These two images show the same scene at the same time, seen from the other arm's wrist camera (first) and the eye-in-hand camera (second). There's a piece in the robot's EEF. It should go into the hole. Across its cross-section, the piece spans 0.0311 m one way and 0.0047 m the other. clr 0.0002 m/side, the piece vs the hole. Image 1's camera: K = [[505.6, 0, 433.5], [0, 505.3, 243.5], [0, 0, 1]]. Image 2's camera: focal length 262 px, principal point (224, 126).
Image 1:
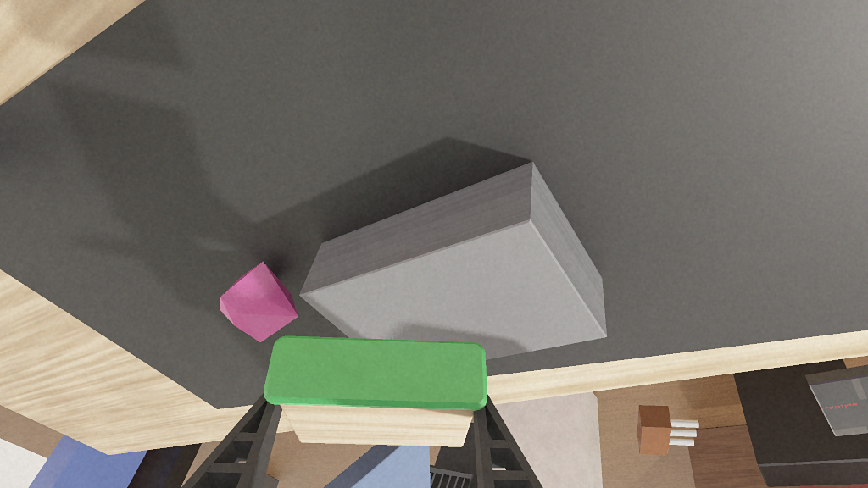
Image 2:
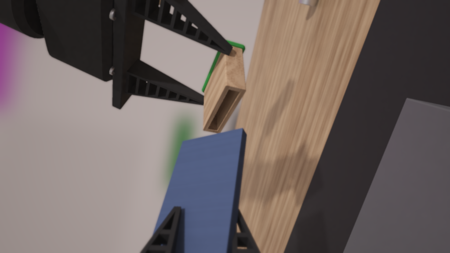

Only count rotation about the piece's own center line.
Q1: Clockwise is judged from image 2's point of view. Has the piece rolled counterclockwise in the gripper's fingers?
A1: yes
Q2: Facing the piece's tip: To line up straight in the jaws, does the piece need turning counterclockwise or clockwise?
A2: counterclockwise
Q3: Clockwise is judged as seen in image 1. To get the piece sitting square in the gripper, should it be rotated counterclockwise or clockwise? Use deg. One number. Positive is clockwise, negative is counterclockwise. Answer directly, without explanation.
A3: -27.5
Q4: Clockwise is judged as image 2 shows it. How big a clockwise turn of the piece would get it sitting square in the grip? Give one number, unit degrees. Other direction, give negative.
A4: 27.5
